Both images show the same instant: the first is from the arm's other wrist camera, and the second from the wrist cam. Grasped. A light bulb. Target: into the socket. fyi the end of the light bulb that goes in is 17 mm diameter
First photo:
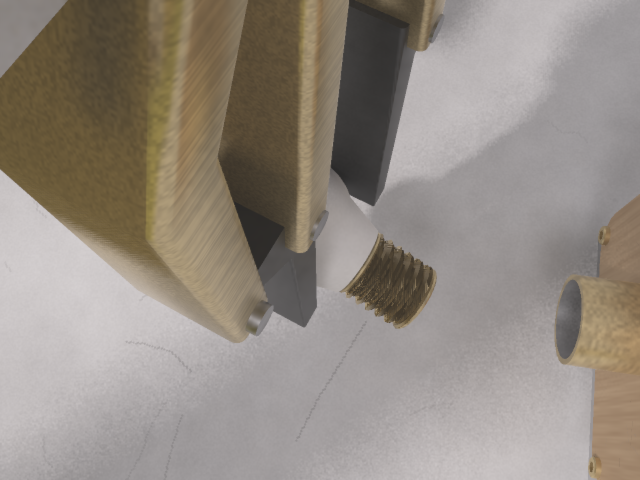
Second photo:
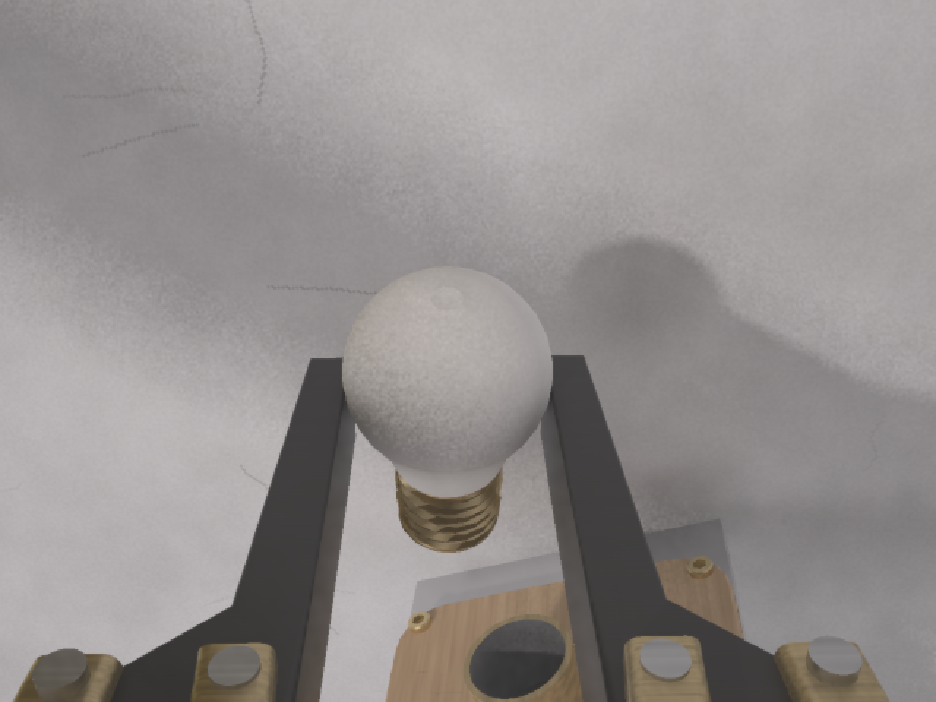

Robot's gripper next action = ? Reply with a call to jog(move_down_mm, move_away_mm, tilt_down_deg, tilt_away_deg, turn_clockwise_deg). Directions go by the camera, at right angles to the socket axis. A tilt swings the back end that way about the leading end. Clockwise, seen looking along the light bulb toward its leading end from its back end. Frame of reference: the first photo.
jog(-0.5, -0.7, 24, 15, 0)
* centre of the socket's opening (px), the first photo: [568, 319]
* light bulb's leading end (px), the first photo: [416, 299]
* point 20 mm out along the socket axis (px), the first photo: [479, 306]
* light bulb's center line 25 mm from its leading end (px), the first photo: [327, 241]
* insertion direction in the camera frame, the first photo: [0.99, 0.13, -0.08]
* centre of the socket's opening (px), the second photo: [516, 657]
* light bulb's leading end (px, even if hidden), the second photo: [449, 510]
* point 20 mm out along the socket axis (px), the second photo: [479, 576]
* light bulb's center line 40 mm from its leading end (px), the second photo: [447, 349]
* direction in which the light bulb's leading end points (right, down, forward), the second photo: [-0.01, 0.66, 0.75]
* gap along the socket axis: 34.4 mm
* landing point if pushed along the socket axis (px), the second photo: [515, 654]
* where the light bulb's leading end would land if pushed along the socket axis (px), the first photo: [566, 321]
